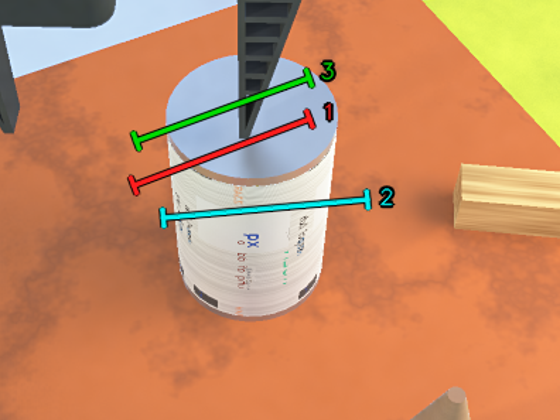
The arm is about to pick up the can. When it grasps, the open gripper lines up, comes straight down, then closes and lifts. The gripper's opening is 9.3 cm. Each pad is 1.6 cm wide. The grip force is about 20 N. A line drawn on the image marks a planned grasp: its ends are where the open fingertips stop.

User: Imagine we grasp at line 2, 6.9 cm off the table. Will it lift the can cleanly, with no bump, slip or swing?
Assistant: Yes.
